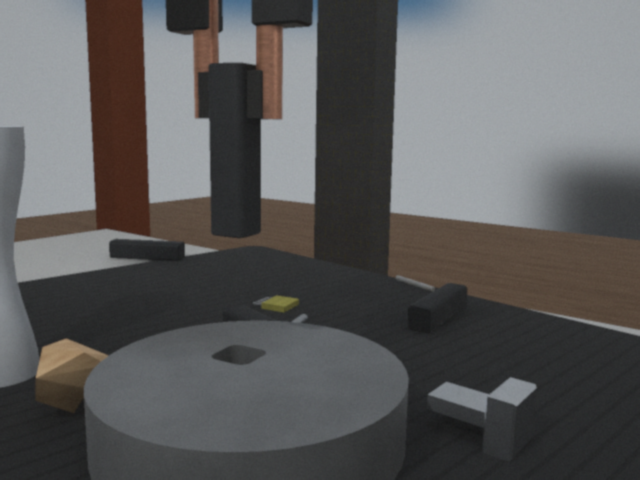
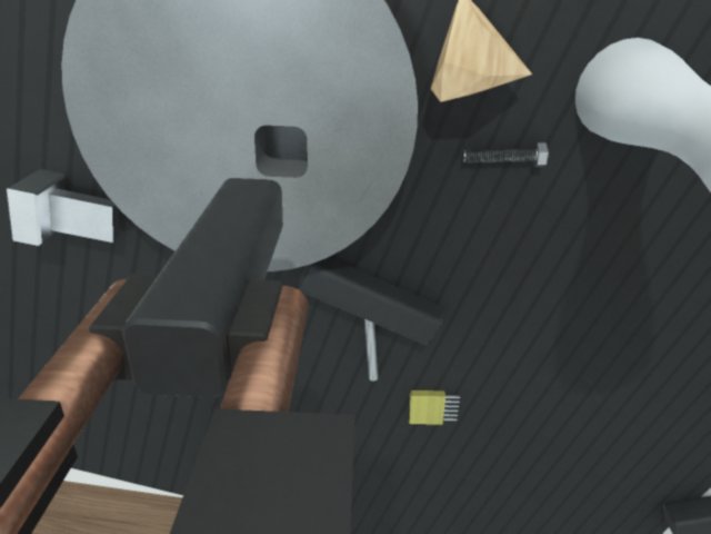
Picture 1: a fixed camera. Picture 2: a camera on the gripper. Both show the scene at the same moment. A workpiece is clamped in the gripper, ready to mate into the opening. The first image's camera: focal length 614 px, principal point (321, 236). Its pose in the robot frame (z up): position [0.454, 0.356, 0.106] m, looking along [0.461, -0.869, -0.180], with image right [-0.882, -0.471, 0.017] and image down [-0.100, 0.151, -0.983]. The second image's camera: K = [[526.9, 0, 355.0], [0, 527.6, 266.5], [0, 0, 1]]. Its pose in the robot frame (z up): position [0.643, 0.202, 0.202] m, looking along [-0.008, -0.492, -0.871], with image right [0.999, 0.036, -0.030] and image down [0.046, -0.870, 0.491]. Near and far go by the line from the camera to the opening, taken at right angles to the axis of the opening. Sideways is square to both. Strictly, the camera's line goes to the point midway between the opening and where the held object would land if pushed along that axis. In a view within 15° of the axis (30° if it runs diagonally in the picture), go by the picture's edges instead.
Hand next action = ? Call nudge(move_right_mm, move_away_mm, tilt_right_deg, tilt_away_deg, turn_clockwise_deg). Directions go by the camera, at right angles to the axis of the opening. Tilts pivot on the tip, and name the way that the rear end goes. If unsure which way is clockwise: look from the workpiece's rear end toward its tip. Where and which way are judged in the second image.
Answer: nudge(0.1, 0.9, 0, 0, 0)
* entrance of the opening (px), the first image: (239, 354)
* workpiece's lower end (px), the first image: (236, 234)
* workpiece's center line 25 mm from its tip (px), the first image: (235, 177)
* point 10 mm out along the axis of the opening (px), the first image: (238, 333)
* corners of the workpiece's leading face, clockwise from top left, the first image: (210, 235), (232, 229), (261, 233), (240, 238)
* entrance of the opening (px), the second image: (281, 152)
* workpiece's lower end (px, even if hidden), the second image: (253, 205)
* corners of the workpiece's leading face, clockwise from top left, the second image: (224, 179), (279, 181), (281, 231), (229, 228)
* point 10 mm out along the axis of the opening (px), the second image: (277, 160)
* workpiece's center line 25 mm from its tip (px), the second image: (234, 243)
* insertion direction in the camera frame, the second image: [0.03, -0.49, 0.87]
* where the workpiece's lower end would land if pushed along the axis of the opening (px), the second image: (281, 149)
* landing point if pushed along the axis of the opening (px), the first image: (237, 354)
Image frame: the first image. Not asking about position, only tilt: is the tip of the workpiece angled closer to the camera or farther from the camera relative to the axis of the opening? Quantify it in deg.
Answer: 0 deg
